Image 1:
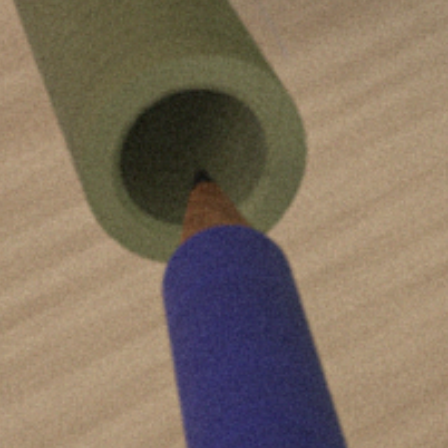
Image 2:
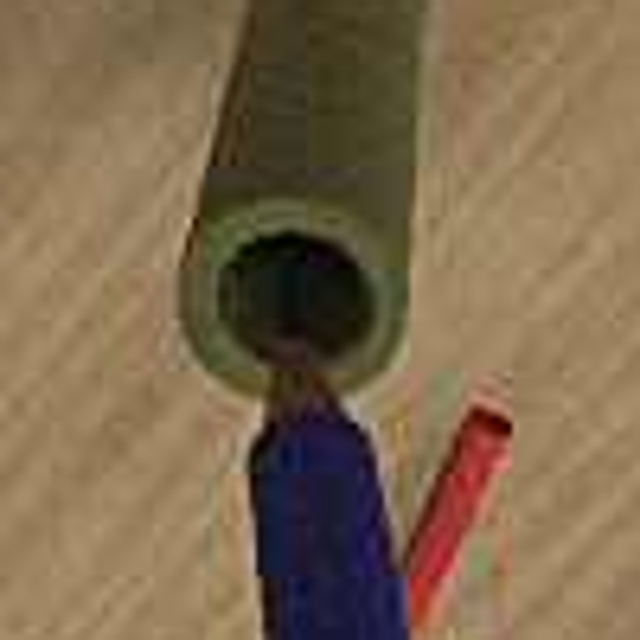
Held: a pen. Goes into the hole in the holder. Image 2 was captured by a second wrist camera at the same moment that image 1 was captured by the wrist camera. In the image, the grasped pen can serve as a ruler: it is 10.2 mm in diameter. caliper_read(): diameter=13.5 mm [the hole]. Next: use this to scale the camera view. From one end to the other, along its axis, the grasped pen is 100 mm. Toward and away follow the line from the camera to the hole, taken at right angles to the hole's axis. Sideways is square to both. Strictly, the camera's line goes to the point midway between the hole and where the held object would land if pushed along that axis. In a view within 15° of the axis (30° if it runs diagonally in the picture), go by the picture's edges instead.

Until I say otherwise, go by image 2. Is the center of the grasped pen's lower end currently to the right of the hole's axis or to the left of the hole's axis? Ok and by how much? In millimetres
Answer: 0.0 mm
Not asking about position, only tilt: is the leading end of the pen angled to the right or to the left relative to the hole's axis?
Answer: Left
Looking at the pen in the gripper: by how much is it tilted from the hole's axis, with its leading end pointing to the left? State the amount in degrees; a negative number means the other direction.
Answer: 9
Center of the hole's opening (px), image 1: (195, 162)
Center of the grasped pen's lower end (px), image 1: (201, 173)
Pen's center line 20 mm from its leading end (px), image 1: (222, 264)
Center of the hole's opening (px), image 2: (291, 305)
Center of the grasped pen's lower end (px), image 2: (288, 316)
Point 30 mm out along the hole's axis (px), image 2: (262, 485)
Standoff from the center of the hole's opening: 2.3 mm
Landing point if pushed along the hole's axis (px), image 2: (290, 304)
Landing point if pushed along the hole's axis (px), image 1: (195, 163)
